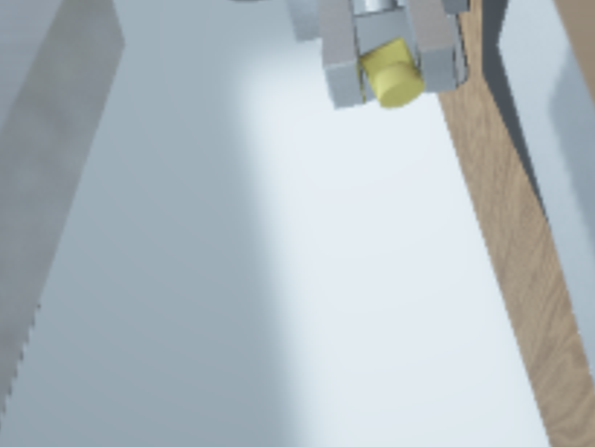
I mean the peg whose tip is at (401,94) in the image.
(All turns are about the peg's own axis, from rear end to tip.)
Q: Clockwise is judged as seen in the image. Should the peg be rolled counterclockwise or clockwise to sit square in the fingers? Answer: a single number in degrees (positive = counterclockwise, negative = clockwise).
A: -16

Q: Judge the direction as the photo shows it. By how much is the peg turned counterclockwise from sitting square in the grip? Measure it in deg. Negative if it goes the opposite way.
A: 16

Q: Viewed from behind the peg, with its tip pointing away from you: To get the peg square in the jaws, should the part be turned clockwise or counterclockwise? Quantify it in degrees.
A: 16° counterclockwise

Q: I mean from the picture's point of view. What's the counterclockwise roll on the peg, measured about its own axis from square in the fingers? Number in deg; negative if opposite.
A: 16
